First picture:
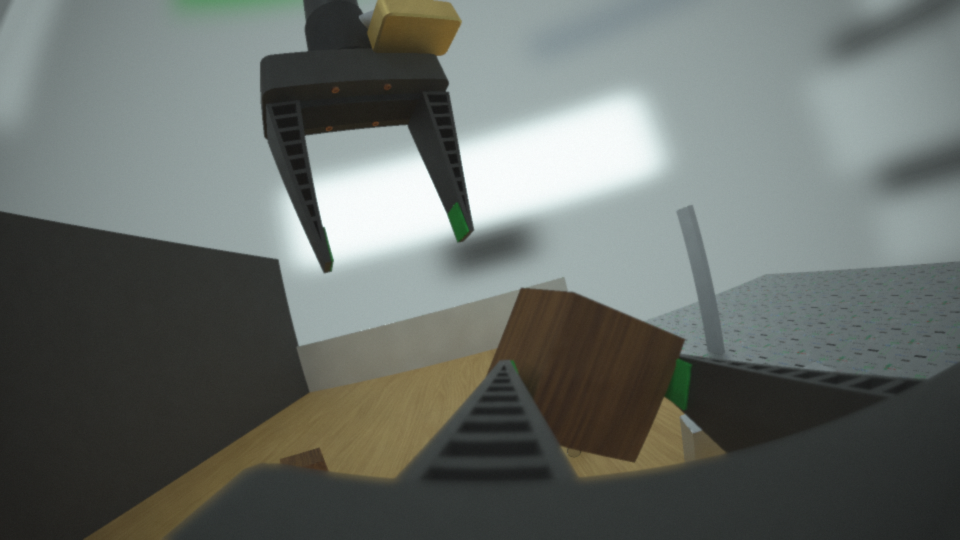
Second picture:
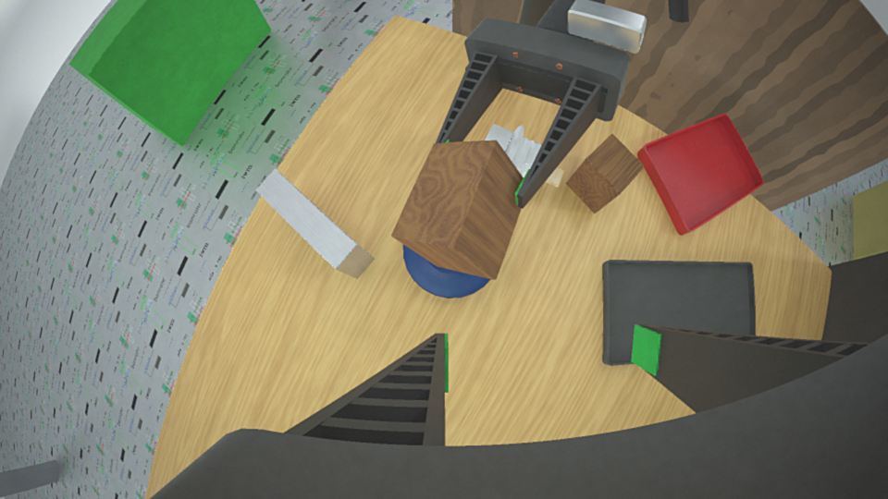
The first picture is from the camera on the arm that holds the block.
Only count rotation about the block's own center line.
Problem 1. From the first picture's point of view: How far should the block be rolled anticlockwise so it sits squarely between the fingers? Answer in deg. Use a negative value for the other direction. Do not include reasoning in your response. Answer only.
+22
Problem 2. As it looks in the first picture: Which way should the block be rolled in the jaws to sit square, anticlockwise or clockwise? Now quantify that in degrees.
anticlockwise, 22°
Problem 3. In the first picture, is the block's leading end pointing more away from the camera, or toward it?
away
